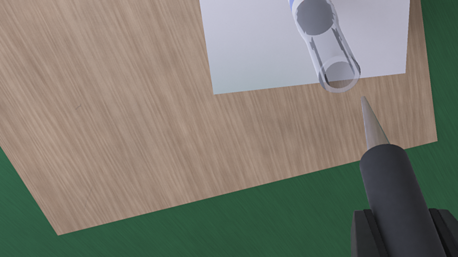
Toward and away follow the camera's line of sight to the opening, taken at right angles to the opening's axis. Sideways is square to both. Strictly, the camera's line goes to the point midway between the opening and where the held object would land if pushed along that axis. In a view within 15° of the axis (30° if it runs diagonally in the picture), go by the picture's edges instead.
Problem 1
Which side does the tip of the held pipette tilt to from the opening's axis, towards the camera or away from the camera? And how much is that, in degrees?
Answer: 2° towards
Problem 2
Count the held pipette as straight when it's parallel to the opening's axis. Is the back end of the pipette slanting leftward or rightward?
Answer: It slants leftward.
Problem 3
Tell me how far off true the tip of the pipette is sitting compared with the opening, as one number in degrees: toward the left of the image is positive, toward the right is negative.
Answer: -4°
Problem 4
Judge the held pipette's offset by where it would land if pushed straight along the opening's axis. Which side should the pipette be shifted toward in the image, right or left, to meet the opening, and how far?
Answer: Left, 3.9 mm
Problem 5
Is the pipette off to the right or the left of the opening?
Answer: It's off to the right.
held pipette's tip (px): (363, 97)
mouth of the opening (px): (339, 75)
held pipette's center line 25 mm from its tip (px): (378, 146)
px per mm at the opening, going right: 3.0
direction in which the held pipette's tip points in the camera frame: [0.03, -0.58, 0.81]
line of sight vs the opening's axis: 29°
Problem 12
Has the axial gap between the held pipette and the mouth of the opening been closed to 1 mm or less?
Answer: no
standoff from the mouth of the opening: 16.2 mm
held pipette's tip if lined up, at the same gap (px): (349, 98)
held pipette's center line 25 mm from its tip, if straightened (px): (383, 142)
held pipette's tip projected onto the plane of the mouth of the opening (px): (352, 74)
